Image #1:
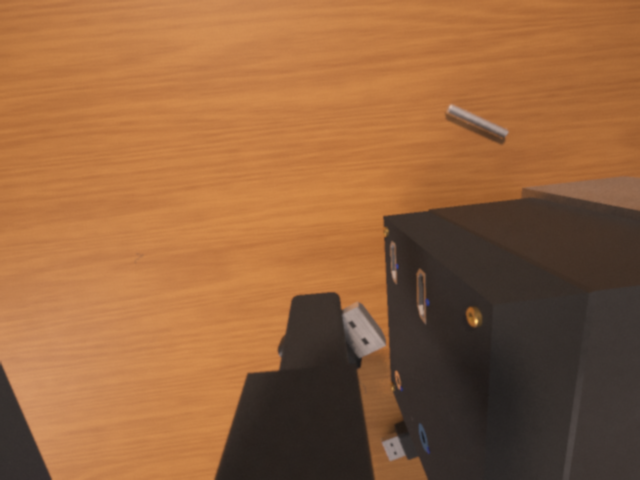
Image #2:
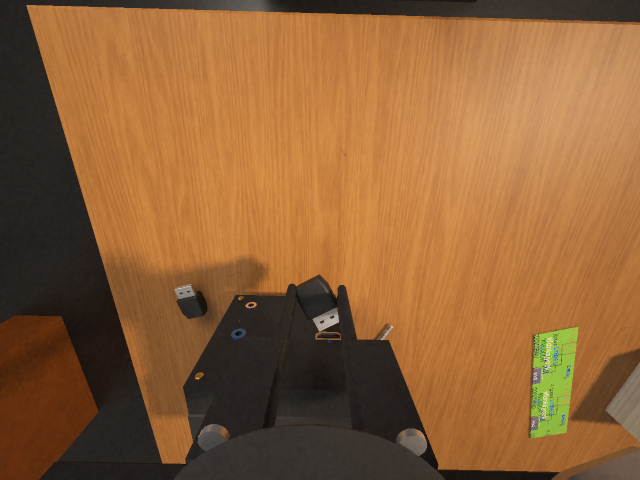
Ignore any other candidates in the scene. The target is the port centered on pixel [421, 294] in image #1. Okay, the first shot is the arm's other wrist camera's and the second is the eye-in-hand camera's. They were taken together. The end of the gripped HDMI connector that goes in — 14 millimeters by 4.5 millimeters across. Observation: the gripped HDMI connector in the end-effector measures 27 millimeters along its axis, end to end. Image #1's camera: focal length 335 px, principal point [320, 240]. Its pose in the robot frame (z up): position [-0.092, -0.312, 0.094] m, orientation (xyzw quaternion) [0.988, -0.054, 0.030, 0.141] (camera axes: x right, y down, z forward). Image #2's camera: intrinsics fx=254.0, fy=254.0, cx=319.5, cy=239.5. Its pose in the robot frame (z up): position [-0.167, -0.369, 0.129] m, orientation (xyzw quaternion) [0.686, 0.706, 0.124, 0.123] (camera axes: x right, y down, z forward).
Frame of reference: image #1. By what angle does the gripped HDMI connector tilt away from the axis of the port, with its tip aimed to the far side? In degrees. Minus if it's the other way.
-27.4
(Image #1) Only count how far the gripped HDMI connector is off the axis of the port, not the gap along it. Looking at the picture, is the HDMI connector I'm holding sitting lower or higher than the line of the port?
lower
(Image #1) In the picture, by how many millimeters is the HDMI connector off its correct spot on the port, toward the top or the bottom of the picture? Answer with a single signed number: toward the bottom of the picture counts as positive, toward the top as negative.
+5.7 mm
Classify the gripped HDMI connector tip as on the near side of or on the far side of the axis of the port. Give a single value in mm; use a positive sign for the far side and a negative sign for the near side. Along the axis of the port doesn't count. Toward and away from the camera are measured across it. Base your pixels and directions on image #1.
-10.4
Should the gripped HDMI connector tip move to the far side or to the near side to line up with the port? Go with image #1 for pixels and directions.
far side
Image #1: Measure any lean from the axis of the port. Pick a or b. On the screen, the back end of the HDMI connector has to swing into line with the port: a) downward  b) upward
b
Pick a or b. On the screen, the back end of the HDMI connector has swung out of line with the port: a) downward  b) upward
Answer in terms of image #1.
a
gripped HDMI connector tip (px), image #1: [372, 321]
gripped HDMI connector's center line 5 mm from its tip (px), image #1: [356, 329]
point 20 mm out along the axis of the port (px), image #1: [356, 302]
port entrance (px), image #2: [328, 335]
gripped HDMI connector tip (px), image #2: [330, 324]
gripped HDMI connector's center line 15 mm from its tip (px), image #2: [318, 301]
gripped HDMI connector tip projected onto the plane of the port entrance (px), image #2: [329, 350]
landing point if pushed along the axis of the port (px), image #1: [437, 312]
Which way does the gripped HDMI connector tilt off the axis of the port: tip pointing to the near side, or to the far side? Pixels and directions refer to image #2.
near side
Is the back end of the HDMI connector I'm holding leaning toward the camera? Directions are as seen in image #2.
No.
